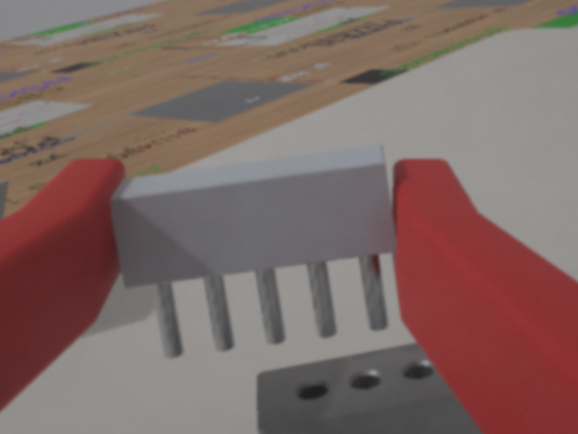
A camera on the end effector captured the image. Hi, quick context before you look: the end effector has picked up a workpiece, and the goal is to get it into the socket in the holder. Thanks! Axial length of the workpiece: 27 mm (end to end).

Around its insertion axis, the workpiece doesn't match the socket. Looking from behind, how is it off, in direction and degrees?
Clockwise by 5°

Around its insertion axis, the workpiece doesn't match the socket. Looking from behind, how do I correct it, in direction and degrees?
Counter-clockwise by 5°

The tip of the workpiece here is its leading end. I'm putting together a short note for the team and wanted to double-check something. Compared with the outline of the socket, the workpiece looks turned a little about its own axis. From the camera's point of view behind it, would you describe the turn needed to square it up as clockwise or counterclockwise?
Counterclockwise

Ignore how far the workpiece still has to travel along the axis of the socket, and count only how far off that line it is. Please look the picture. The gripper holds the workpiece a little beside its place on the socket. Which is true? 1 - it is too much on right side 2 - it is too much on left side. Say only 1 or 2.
2

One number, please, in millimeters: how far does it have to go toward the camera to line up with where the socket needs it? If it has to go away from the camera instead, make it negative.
+7 mm

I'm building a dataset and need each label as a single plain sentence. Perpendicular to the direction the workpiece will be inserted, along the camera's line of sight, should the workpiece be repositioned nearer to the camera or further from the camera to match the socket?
It should be repositioned nearer to the camera.

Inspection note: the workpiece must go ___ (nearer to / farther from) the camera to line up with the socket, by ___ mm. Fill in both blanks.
Nearer to, 7 mm
